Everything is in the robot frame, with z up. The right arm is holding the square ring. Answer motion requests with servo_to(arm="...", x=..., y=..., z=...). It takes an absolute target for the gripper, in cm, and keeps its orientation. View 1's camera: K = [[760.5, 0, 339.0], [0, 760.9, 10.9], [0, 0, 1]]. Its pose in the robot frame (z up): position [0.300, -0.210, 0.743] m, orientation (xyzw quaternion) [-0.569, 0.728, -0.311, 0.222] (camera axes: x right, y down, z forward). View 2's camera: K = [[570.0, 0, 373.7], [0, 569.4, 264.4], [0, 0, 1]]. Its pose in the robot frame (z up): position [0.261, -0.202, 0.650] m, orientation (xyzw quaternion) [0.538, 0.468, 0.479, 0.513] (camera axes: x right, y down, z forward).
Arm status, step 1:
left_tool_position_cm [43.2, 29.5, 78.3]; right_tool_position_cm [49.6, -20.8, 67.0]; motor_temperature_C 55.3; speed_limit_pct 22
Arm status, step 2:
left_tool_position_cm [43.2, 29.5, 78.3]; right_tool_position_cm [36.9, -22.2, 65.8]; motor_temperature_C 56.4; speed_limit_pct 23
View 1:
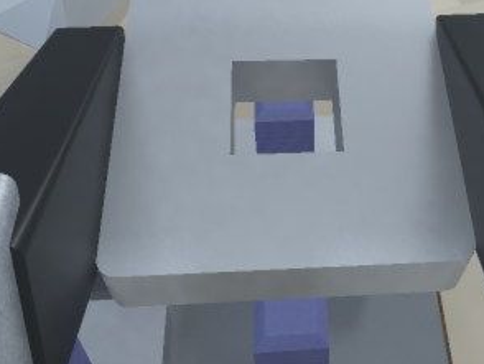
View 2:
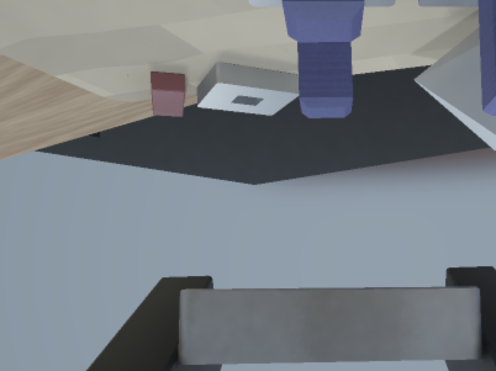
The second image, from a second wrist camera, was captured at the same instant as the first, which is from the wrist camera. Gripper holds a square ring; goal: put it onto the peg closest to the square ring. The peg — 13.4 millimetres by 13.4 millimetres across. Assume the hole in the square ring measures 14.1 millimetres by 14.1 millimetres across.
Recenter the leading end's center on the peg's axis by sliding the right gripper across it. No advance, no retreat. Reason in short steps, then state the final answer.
Now at [36.9, -22.2, 65.8]
Move by [-0.3, 0.1, 0.0]
x: 36.9 - 0.3 = 36.6
y: -22.2 + 0.1 = -22.1
z: 65.8 + 0.0 = 65.8
=> servo_to(arm="right", x=36.6, y=-22.1, z=65.8)
